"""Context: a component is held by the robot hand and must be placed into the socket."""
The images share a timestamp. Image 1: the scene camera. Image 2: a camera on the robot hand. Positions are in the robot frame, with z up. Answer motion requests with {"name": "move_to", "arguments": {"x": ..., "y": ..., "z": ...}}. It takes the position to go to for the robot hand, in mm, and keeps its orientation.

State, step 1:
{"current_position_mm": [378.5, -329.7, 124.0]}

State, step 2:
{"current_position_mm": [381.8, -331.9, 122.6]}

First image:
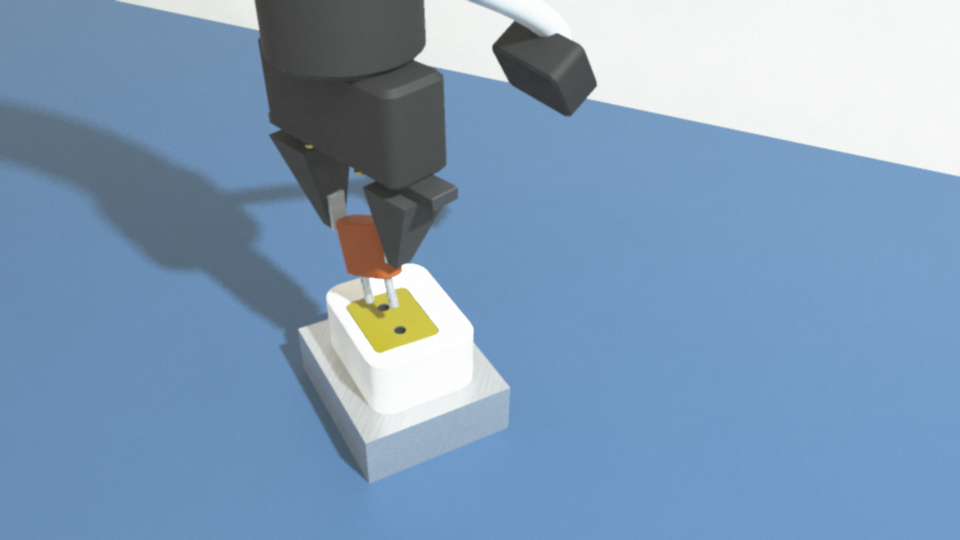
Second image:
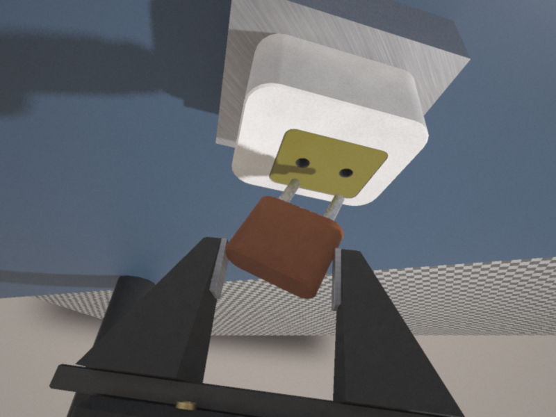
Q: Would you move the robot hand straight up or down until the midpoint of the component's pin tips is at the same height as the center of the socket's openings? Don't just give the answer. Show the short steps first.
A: Now at [381.8, -331.9, 122.6]
Move by [0.0, 0.0, -8.8]
x: 381.8 + 0.0 = 381.8
y: -331.9 + 0.0 = -331.9
z: 122.6 - 8.8 = 113.8
Answer: {"name": "move_to", "arguments": {"x": 381.8, "y": -331.9, "z": 113.8}}
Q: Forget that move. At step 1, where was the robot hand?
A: [378.5, -329.7, 124.0]
